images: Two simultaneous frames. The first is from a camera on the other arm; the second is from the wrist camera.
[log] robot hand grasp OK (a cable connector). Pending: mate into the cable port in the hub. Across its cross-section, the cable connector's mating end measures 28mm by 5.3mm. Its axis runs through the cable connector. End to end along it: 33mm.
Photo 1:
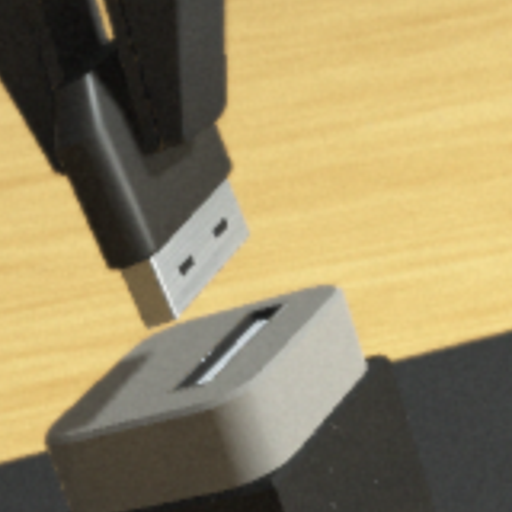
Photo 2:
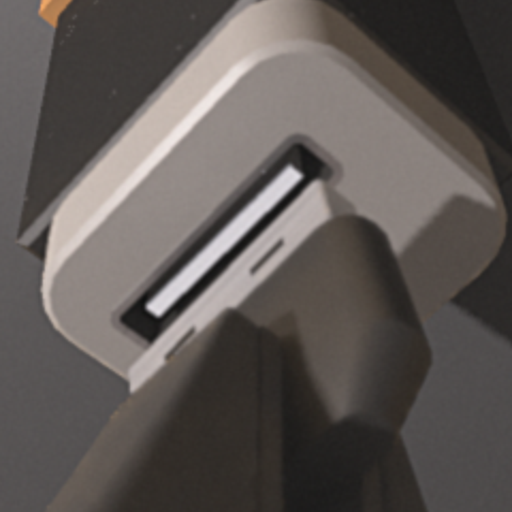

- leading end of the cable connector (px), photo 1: (199, 281)
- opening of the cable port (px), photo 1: (229, 346)
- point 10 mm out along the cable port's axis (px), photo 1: (206, 278)
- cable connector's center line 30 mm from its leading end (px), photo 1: (110, 71)
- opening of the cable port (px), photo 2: (222, 248)
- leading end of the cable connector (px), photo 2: (238, 291)
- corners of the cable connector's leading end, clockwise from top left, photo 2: (318, 175), (358, 207), (166, 397), (125, 371)
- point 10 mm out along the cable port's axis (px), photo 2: (225, 300)
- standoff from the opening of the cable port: 10.3 mm
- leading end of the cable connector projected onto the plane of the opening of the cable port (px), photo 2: (235, 237)
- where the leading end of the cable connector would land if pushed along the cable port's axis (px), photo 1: (223, 351)

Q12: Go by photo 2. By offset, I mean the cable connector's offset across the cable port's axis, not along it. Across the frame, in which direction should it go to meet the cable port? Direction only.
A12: left

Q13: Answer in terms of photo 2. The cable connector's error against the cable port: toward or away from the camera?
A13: Toward

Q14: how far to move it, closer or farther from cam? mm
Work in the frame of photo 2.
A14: farther, 1.2 mm

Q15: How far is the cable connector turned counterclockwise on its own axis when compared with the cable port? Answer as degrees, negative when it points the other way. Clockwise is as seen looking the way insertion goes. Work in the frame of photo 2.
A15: 0

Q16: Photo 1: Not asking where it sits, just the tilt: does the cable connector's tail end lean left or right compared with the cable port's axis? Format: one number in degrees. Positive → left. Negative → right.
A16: +4
